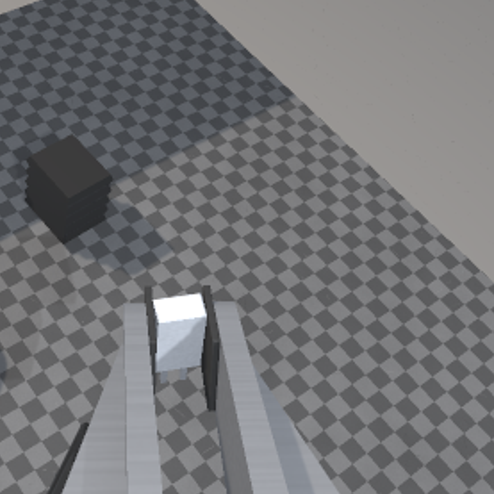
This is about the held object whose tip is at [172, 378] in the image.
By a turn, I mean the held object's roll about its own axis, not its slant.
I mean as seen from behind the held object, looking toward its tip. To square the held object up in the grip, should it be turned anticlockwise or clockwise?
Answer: clockwise
